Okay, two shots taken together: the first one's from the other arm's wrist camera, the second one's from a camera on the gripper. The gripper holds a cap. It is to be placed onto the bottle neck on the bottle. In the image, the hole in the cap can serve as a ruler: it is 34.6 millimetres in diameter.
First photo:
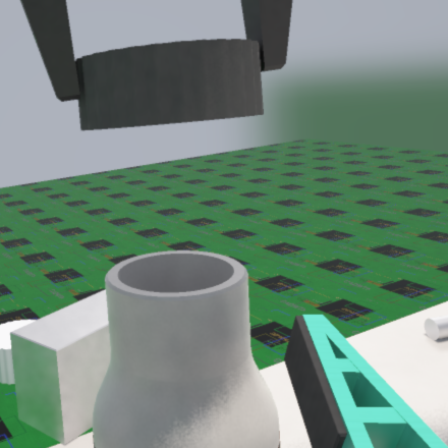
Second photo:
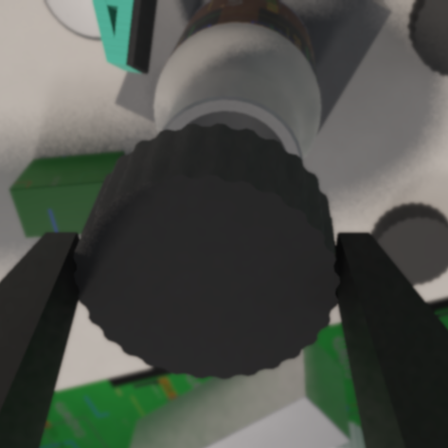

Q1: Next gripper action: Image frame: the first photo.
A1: Swing the cap's back end 5° closer to the camera, pivoting on its leading end. Shift the cap 1.0 mm left and 5.4 mm farther from the camera. Then guide it straight on.
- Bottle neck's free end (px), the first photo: (175, 271)
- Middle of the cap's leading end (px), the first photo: (170, 122)
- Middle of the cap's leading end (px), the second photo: (213, 231)
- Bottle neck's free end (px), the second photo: (227, 170)
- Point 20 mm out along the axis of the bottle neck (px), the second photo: (220, 215)
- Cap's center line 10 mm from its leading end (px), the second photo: (208, 269)
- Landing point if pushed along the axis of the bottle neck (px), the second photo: (228, 147)
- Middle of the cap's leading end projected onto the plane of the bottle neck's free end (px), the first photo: (180, 279)
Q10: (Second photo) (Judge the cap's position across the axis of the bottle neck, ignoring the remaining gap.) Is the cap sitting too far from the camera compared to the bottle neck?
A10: No
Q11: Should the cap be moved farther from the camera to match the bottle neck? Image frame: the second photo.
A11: Yes
